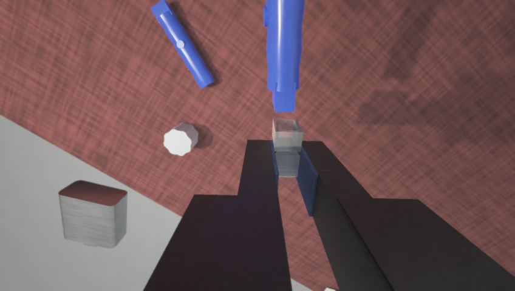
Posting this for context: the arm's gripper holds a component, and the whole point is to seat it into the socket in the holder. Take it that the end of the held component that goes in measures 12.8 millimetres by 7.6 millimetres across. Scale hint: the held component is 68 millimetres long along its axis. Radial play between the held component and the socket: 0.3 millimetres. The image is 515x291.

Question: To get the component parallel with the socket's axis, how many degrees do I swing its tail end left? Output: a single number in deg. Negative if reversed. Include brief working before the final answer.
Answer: Tip at [282, 106]
30 mm back along its center line: [284, 22]
If it were straight, that would be at [289, 22]
The difference has a component of 4.3 px left
At about 2.93 px/mm, that's 4.3 / 2.93 = 1.5 mm
Its tail end leans asin(1.5 / 30) = 3° that way, so its tip points right
=> -3
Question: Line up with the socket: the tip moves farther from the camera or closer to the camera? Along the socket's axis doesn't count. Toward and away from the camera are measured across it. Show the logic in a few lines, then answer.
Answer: Tip at [282, 106], socket at [286, 124]
Gap along the axis ≈ 8.8 mm
Pushed straight in, it lands at [281, 126]
Its miss has a component of 2.5 px closer to the camera
Scale that way ≈ 0.81 px/mm
Offset = 2.5 / 0.81 = 3.1 mm
=> farther
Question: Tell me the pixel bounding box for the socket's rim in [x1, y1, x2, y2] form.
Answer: [276, 119, 298, 130]
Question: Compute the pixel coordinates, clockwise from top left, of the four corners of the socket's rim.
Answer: [276, 119], [293, 119], [298, 130], [279, 130]
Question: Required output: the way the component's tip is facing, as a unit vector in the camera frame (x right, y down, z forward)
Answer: [0.04, 0.87, 0.50]
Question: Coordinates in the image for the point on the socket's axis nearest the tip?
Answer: [288, 105]
